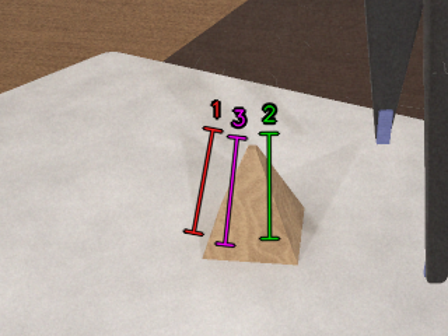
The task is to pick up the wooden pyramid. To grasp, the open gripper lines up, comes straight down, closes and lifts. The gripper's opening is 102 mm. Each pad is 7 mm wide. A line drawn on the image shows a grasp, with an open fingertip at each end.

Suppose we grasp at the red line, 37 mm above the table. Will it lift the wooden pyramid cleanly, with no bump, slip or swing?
No
